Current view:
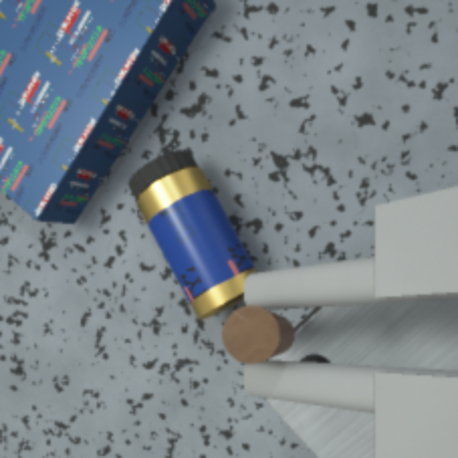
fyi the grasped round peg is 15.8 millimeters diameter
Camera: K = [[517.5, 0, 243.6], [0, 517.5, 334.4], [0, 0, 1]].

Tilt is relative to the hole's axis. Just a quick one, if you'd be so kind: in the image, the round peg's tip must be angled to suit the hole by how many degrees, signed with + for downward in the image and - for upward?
-9°
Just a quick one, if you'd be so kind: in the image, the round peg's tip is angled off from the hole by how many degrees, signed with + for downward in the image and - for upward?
+9°
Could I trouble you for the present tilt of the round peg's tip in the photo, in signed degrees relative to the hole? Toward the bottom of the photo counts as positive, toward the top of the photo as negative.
+9°
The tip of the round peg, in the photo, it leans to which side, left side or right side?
left
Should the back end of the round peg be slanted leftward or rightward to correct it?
It should be slanted leftward.
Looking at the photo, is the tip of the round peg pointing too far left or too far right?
It's pointing too far left.
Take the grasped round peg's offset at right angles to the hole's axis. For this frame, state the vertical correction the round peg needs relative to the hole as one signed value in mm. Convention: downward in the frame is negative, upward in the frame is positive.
-17 mm
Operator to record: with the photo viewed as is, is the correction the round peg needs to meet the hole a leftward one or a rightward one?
Rightward
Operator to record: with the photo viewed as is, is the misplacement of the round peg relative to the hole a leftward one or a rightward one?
Leftward
